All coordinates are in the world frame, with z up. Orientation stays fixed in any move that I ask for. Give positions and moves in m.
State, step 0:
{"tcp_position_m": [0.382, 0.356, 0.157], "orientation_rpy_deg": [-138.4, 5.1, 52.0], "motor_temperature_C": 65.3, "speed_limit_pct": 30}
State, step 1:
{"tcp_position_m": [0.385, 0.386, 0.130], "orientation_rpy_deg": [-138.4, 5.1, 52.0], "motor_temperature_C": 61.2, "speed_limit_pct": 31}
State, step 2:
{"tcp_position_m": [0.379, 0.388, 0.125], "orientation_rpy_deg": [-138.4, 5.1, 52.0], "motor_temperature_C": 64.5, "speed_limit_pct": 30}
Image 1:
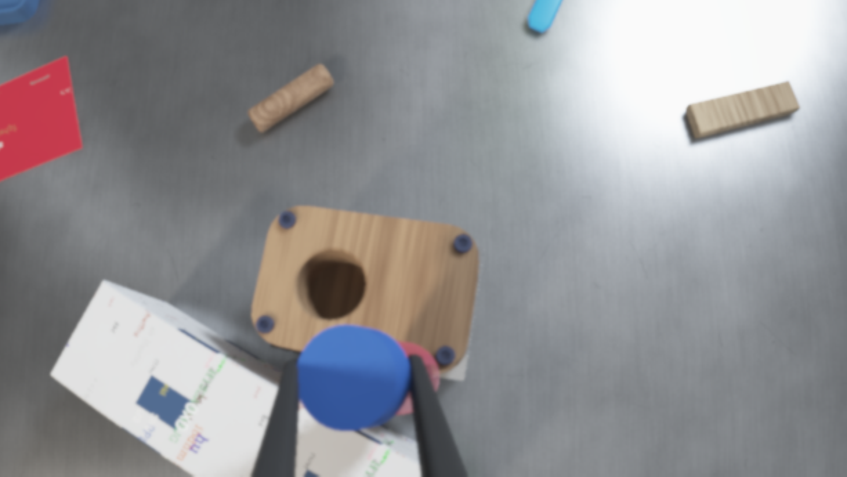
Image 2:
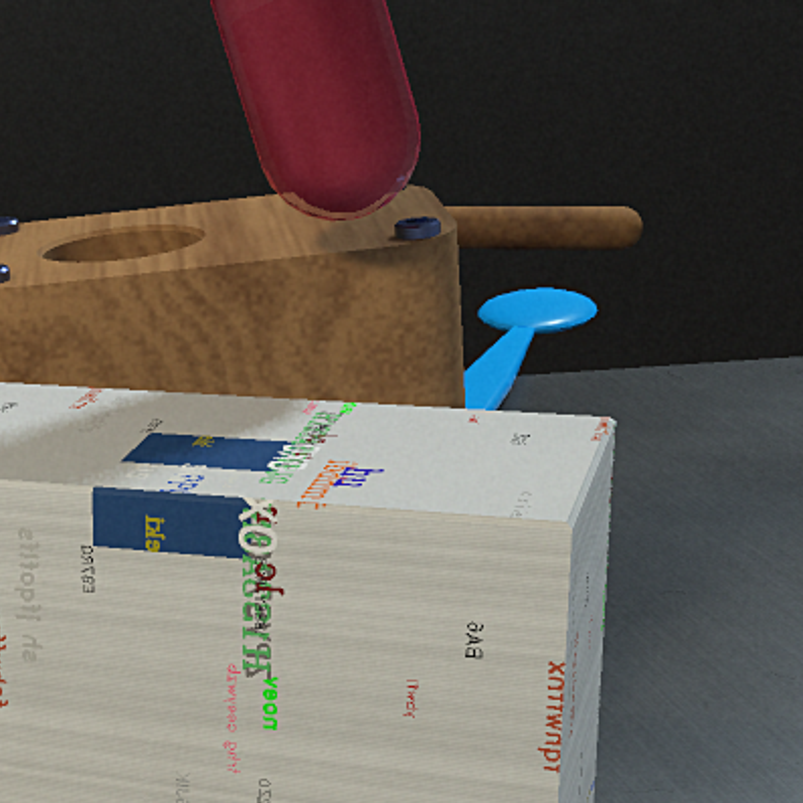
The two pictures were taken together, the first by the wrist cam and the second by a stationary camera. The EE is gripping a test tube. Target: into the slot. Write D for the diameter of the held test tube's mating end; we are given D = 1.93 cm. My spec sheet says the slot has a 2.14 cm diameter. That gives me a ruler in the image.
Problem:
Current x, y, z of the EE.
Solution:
[0.379, 0.388, 0.125]

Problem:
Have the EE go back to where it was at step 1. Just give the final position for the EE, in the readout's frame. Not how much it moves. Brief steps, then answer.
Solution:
Now at [0.379, 0.388, 0.125]
Move by [0.006, -0.002, 0.005]
x: 0.379 + 0.006 = 0.385
y: 0.388 - 0.002 = 0.386
z: 0.125 + 0.005 = 0.130
So: [0.385, 0.386, 0.130]
